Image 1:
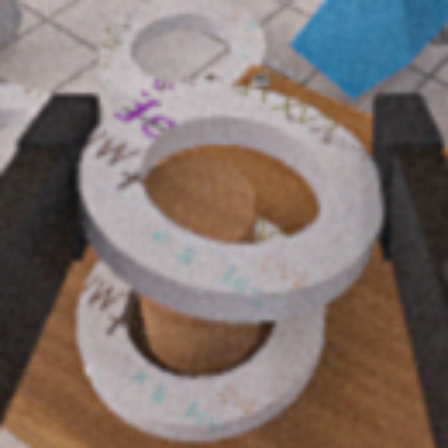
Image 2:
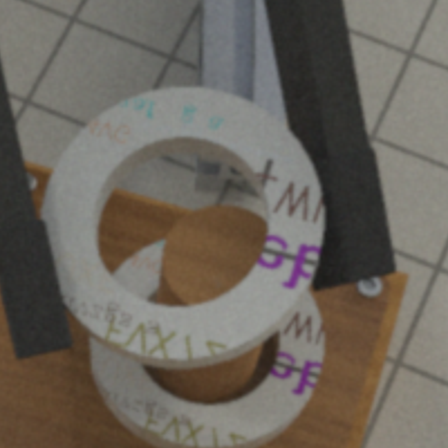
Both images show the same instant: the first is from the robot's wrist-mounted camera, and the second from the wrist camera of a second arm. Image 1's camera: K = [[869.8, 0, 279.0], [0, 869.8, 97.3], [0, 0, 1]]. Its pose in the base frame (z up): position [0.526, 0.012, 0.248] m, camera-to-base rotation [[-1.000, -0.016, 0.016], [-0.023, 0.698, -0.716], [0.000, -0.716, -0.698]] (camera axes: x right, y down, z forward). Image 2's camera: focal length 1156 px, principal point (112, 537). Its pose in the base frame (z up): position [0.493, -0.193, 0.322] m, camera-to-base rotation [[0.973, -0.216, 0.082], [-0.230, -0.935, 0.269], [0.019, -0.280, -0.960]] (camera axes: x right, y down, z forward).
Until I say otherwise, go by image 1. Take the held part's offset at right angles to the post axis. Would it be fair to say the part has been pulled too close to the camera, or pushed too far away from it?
pulled
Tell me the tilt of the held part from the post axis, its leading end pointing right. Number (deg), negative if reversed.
-10
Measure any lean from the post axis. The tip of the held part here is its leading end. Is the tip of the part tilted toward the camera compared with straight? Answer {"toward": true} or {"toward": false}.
{"toward": true}
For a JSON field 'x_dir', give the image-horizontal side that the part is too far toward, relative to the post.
right
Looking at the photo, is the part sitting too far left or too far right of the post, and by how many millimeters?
Too far right, 7.2 mm
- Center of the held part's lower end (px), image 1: (230, 203)
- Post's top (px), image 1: (190, 205)
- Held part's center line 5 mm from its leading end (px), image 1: (234, 182)
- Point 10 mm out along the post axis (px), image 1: (185, 169)
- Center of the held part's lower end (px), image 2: (182, 235)
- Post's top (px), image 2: (224, 259)
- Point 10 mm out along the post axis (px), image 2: (230, 231)
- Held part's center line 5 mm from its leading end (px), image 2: (180, 224)
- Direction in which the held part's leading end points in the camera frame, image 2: [0.10, 0.11, 0.99]
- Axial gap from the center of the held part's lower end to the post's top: 5.5 mm
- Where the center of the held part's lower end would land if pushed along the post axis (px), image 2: (179, 249)
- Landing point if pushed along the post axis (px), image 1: (231, 223)
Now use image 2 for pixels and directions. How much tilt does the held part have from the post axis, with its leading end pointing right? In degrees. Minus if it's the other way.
5
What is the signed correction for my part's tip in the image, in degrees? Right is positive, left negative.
-5°
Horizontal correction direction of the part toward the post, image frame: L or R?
R
